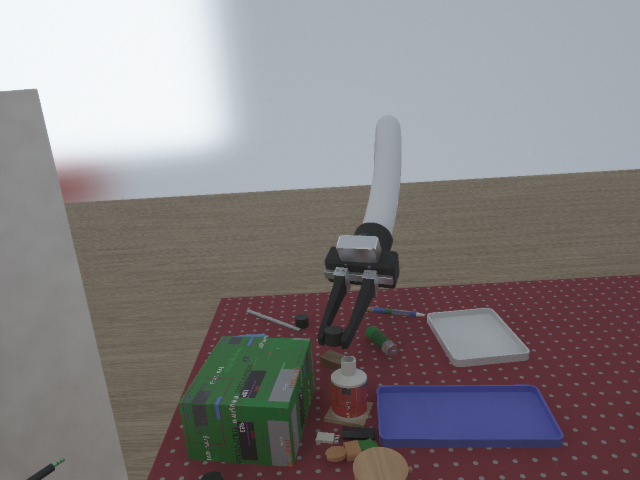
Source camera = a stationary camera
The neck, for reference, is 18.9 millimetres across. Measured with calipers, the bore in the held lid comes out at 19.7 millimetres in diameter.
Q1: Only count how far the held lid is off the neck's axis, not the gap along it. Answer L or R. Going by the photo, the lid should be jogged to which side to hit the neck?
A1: R

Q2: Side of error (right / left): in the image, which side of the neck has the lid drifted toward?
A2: Left

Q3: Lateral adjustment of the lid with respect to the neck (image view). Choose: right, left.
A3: Right
